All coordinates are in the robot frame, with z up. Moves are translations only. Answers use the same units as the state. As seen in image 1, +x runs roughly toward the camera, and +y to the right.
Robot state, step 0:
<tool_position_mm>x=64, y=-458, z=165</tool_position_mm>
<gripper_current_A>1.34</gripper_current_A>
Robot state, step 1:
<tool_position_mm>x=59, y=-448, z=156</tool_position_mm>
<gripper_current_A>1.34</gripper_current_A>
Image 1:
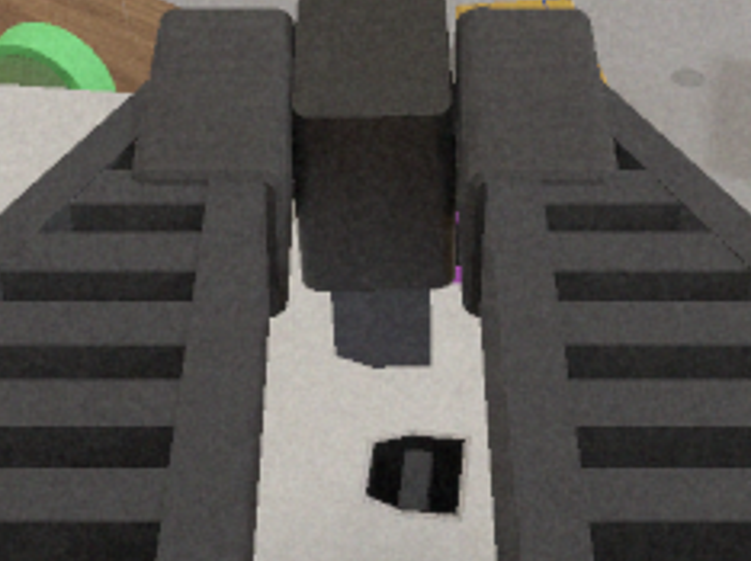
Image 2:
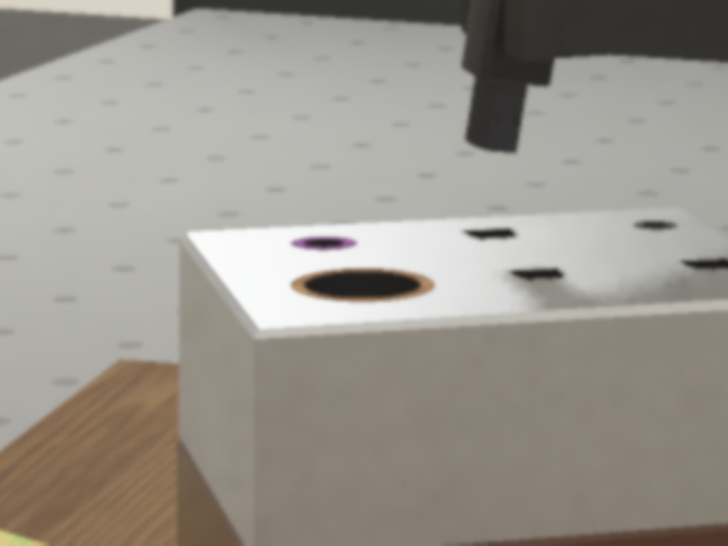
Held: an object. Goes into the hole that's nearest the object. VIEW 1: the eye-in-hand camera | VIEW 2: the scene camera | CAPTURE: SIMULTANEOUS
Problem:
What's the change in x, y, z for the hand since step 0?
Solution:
x=-5, y=10, z=-9
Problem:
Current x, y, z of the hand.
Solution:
x=59, y=-448, z=156
